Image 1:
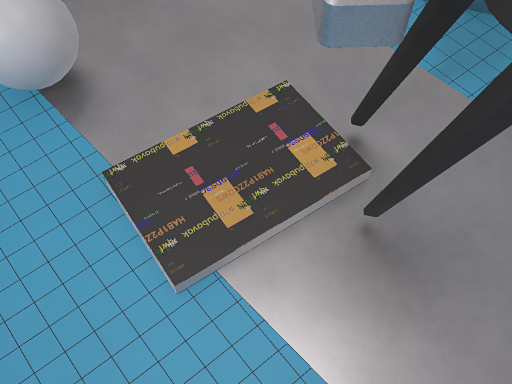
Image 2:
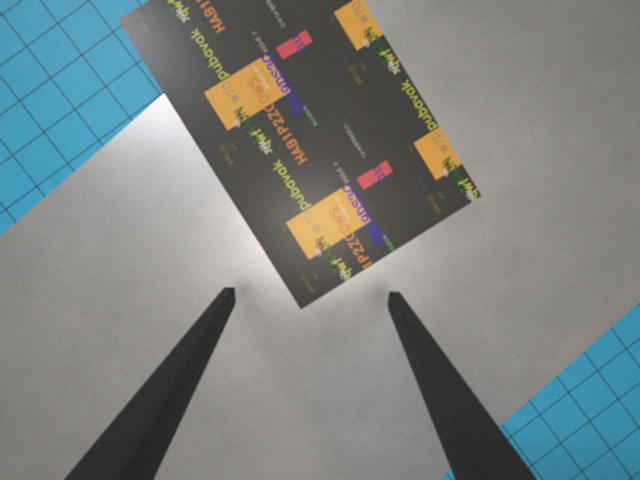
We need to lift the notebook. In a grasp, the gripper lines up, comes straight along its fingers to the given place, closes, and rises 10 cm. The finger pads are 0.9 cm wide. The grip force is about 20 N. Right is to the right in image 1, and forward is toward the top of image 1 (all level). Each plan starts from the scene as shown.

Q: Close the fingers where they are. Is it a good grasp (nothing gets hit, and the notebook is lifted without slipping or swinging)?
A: No.

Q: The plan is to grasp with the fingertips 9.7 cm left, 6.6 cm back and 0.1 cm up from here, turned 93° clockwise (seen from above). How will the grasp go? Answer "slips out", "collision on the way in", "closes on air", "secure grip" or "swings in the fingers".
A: slips out

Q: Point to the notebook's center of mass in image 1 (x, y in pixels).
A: (237, 175)

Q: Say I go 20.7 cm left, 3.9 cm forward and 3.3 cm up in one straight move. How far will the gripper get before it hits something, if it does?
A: About 2.1 cm
